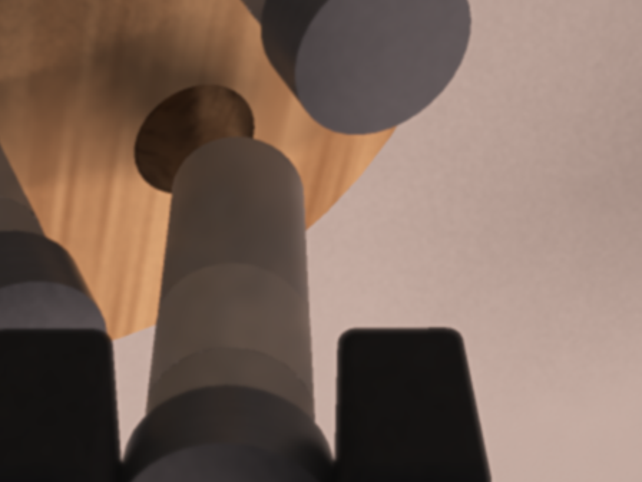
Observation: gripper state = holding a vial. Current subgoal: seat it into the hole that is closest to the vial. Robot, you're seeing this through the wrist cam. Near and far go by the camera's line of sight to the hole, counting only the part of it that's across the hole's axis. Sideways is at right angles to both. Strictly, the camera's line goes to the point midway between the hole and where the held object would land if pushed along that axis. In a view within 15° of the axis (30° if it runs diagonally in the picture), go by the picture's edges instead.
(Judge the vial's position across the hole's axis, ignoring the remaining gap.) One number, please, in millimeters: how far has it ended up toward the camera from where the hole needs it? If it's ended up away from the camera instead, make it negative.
+1.4 mm
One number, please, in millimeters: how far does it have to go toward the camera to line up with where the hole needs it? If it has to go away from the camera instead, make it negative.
-1.4 mm
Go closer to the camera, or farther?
Farther.
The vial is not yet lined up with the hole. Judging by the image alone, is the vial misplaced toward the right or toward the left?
Toward the right
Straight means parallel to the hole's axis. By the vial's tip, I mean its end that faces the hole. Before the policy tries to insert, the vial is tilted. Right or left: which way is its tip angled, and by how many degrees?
Right, 15 degrees
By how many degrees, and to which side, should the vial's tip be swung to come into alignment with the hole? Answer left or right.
15 degrees, left
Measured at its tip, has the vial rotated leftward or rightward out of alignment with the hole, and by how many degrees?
Rightward, 15°
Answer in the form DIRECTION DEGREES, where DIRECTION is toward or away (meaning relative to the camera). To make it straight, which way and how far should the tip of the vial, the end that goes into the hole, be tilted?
toward 21
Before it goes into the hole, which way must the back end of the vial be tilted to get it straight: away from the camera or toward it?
The back end must be tilted 21° away from the camera.
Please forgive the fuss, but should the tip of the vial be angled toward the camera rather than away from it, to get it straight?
Yes
